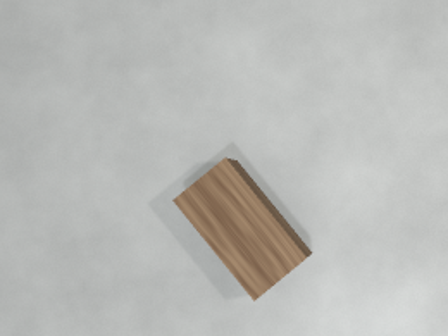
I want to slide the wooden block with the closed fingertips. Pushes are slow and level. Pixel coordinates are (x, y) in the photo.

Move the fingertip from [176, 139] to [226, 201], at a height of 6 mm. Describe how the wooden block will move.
It slides along with almost no turn.
